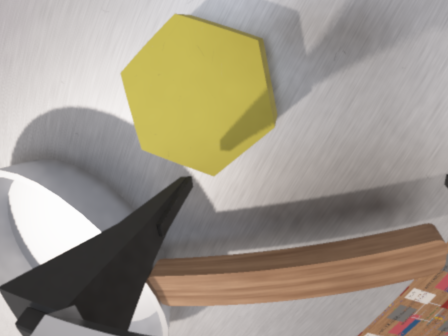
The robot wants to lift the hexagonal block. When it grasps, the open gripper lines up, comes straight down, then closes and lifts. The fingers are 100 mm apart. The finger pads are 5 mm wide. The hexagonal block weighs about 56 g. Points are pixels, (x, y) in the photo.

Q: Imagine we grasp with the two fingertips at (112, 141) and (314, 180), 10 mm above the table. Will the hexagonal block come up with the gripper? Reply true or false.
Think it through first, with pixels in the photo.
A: Way in: clear.
The fingers overlap it by 9 mm from their tips.
They only catch its edge, so the first finger pushes it aside.
Answer: false
